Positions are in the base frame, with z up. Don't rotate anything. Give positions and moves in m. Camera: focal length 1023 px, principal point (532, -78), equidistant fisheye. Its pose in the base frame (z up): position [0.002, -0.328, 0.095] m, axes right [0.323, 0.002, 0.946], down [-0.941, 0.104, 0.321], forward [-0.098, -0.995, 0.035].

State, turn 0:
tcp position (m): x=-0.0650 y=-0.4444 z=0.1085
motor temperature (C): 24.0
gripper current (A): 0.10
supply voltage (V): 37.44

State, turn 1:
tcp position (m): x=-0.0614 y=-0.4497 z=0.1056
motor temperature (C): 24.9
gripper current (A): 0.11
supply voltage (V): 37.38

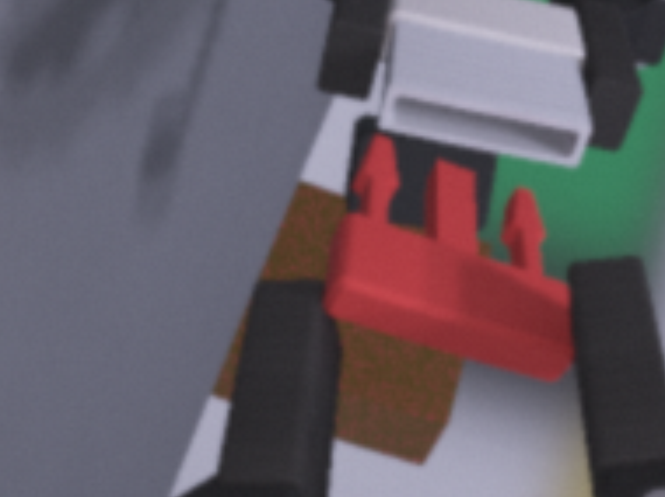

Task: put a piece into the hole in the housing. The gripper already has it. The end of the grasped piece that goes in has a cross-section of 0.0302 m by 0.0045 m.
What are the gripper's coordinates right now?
x=-0.0614 y=-0.4497 z=0.1056

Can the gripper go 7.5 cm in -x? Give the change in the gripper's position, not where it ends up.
x=-0.0750 y=0.0000 z=0.0000

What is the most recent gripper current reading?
0.11 A

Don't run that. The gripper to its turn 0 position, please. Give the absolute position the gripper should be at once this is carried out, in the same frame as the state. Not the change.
x=-0.0650 y=-0.4444 z=0.1085
